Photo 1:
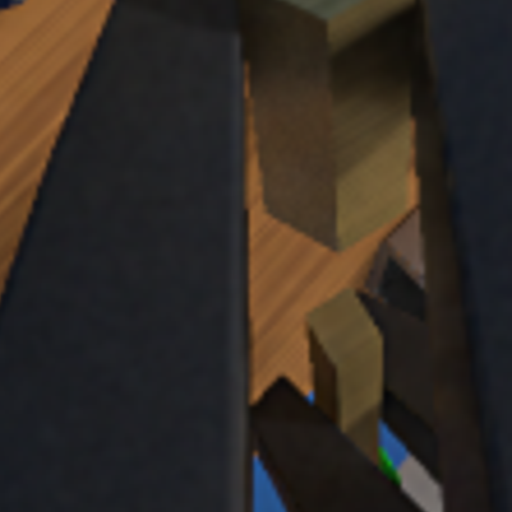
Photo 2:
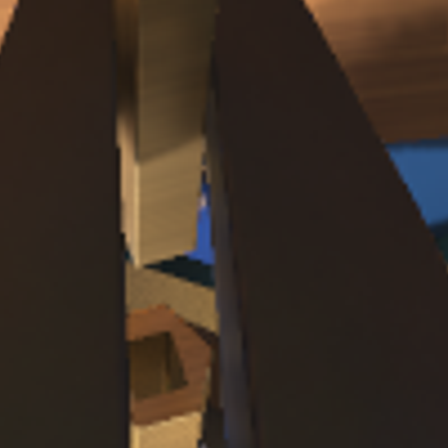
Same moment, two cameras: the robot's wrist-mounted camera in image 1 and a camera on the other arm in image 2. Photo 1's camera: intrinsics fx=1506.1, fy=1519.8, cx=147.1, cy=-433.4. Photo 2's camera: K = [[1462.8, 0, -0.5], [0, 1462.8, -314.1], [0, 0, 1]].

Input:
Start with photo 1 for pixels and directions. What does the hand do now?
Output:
It's lined up and straight, so guide it straight on.
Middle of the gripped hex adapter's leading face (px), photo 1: (333, 172)
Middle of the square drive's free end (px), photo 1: (342, 325)
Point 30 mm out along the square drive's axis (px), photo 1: (337, 219)
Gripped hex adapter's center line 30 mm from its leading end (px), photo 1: (325, 13)
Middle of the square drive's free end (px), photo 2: (156, 227)
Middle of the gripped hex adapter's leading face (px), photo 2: (152, 365)
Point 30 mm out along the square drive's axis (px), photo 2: (152, 332)
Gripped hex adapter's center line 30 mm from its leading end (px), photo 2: (149, 438)
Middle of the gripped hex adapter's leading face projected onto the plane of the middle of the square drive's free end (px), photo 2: (157, 227)
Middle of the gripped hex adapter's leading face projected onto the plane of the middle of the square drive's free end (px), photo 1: (341, 326)

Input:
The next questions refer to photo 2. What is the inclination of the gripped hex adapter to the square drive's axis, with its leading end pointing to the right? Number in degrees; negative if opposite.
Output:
0
